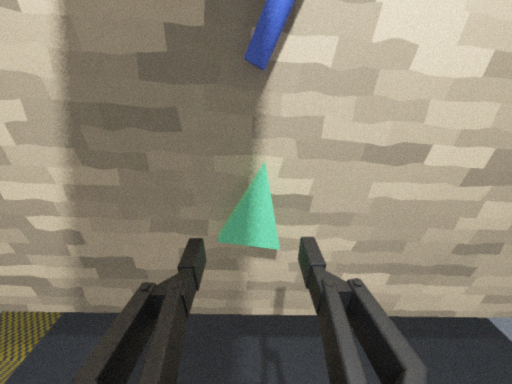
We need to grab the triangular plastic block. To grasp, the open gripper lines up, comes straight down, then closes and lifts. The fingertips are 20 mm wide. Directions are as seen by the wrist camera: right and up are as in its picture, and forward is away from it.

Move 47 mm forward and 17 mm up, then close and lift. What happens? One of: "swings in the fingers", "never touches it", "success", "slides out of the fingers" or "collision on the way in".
success
